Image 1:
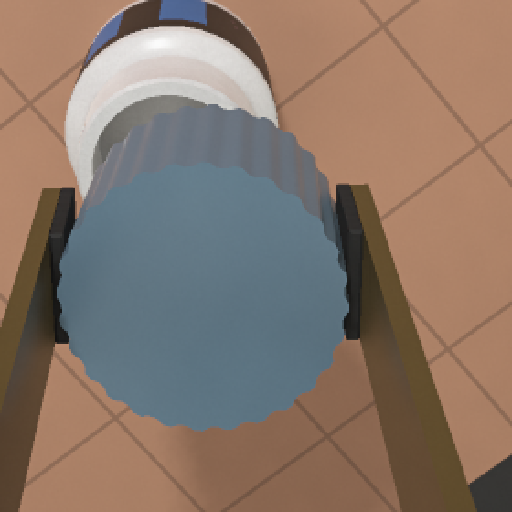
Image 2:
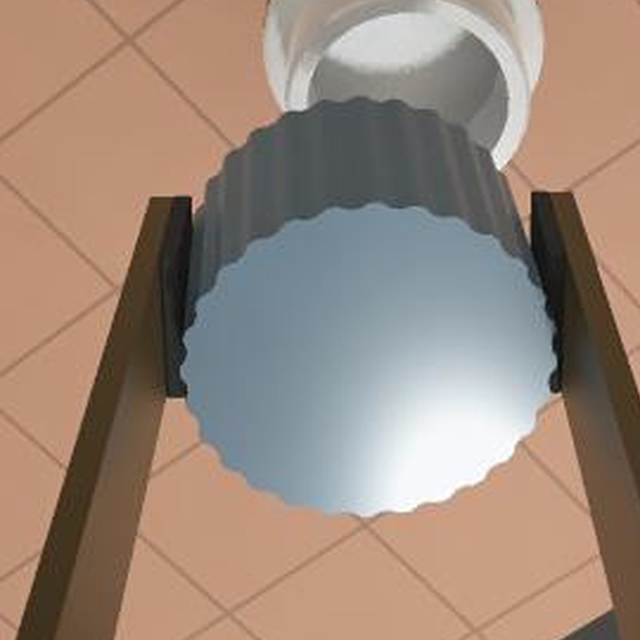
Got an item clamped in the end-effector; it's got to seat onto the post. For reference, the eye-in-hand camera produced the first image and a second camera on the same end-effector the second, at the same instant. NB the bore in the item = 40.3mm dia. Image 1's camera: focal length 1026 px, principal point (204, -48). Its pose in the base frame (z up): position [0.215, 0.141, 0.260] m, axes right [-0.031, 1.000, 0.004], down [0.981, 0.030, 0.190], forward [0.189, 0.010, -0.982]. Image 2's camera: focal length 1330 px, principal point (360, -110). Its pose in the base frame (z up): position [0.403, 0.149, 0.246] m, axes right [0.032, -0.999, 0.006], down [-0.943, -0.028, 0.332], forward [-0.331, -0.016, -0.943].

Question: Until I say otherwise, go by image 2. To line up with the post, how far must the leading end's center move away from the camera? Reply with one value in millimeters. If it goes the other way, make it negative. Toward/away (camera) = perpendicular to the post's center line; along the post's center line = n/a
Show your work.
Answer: Image 2: leading end at (356, 242), post at (407, 105)
Image 1: leading end at (210, 224), post at (169, 168)
Let g be the gap along the axis, d the offset away from image 2's camera, and s the offset to the right in image 2
s ≈ -8.5 mm
In image 2 it looks 18.0 mm out along the axis: 0.48 g + 0.88 d + 0.04 s = 18.0
In image 1 it looks 9.3 mm out along the axis: 0.39 g - 0.91 d + 0.11 s = 9.3
Solving: g = 32.9 mm, d = 2.9 mm
Answer: -2.9

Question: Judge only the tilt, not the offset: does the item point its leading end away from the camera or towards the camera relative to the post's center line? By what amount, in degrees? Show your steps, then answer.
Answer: If it were straight, the item would be seen about 34° from end-on
It's seen about 34° from end-on
Its rear end leans 34 - 34 = 0°
Answer: 0 degrees

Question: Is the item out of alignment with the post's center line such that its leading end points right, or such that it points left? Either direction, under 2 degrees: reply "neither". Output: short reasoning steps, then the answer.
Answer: Leading end at (356, 242)
20 mm back along its center line: (367, 336)
If it were straight, that would be at (356, 337)
The difference has a component of 10.1 px right
At about 8.12 px/mm, that's 10.1 / 8.12 = 1.2 mm
Its rear end leans asin(1.2 / 20) = 3° that way, so its leading end points left
Answer: Left

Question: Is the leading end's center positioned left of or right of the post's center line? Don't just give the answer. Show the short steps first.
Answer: Leading end at (356, 242), post at (407, 105)
Gap along the axis ≈ 33.0 mm
Pushed straight on, it lands at (355, 123)
Its miss has a component of 52.9 px left
Scale that way ≈ 6.24 px/mm
Offset = 52.9 / 6.24 = 8.5 mm
Answer: Left
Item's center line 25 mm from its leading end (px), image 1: (201, 298)
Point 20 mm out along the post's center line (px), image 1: (165, 210)
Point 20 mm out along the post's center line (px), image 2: (413, 171)
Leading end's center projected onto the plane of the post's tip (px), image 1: (208, 153)
